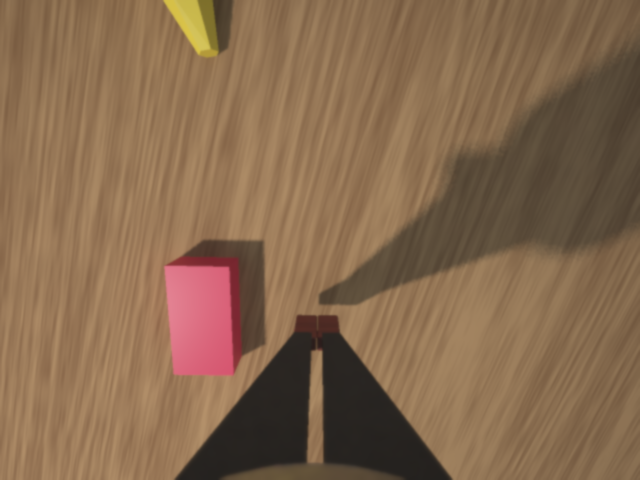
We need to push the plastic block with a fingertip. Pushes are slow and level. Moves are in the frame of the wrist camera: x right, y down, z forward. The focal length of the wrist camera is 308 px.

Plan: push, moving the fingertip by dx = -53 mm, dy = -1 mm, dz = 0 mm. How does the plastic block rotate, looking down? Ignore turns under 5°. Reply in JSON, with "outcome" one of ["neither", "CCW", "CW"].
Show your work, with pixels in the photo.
The push goes from [317, 320] to [217, 318].
In the photo, it goes mostly left.
The center of mass is at [206, 315]. Projected to the push's height, it's at [203, 318].
The push's line passes through the center of mass.
Pushing left, through the center of mass, slides it with almost no turn.
Answer: {"outcome": "neither"}
